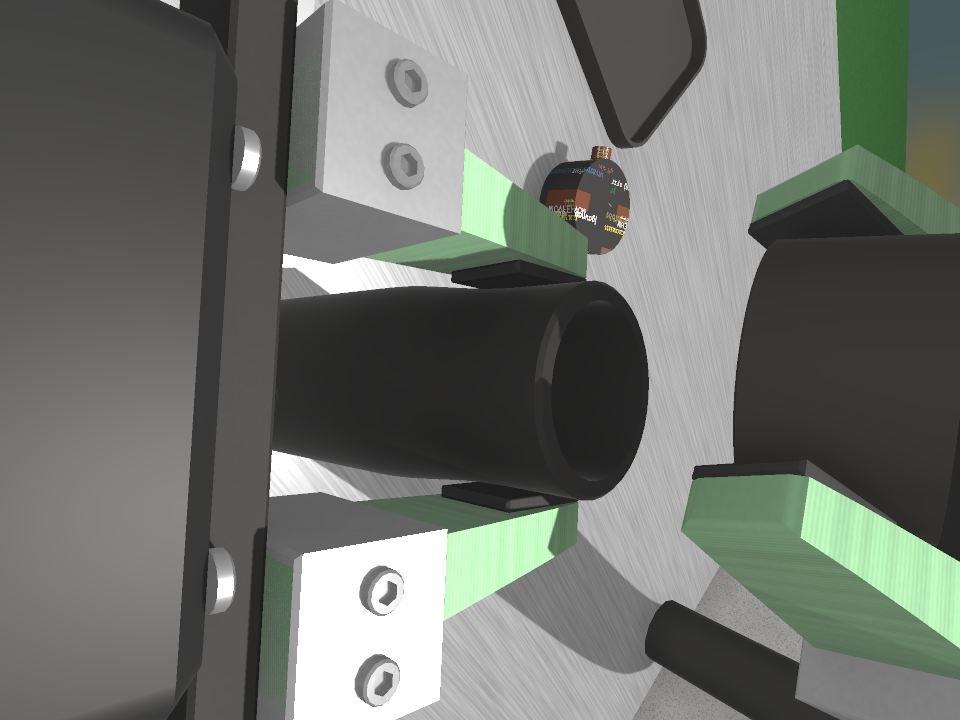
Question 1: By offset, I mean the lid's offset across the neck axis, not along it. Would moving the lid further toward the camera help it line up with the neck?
Yes

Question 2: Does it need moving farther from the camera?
No.

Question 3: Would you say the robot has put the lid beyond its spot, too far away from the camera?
Yes

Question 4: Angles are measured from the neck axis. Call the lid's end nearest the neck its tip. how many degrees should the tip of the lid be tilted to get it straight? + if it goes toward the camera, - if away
-5°

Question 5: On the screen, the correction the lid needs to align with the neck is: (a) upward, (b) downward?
(b) downward

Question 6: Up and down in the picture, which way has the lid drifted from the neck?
Up

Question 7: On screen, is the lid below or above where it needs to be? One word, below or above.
above

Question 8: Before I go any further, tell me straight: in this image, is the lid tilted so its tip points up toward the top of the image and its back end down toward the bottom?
Yes
